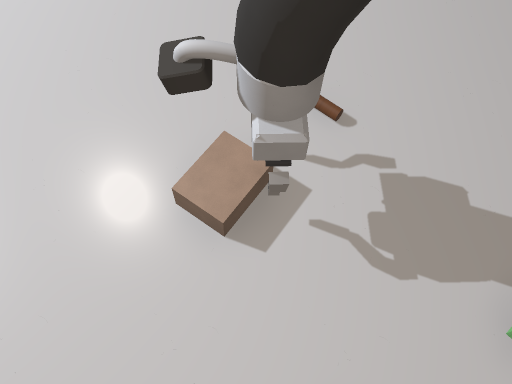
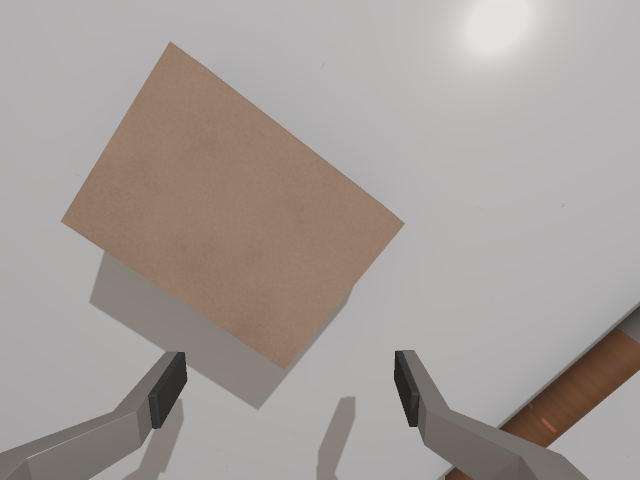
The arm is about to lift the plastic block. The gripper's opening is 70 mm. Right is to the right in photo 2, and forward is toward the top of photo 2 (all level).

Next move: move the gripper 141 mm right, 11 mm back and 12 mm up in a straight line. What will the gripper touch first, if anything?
Nothing
